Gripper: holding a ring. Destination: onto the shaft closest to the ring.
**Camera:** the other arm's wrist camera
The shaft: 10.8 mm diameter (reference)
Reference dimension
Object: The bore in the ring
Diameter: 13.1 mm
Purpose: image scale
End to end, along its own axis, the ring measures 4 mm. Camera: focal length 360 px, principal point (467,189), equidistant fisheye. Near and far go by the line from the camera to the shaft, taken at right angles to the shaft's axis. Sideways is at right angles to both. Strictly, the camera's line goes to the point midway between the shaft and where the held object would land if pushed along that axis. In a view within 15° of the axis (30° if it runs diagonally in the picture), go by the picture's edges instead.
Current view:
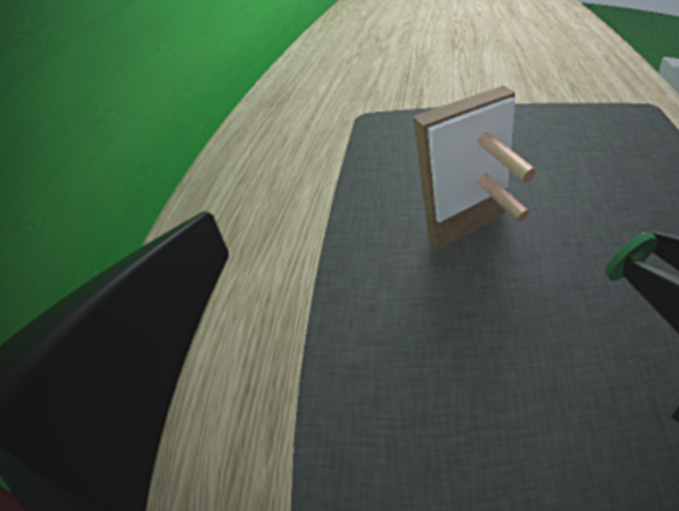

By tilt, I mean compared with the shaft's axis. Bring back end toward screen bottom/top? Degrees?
Toward screen top, 9°

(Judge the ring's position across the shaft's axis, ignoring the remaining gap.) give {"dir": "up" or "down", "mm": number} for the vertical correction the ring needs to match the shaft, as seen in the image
{"dir": "down", "mm": 2}

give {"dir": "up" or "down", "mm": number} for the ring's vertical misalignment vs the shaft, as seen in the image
{"dir": "up", "mm": 2}

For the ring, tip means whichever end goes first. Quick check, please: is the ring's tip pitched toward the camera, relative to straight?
No
